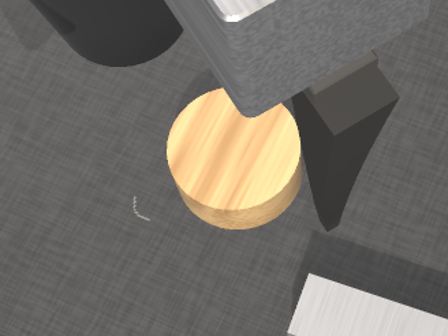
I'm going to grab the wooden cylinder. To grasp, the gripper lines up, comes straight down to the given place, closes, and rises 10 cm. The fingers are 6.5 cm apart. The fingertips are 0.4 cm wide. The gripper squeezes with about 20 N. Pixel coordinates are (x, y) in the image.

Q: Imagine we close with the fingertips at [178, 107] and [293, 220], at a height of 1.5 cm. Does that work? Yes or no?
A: Yes
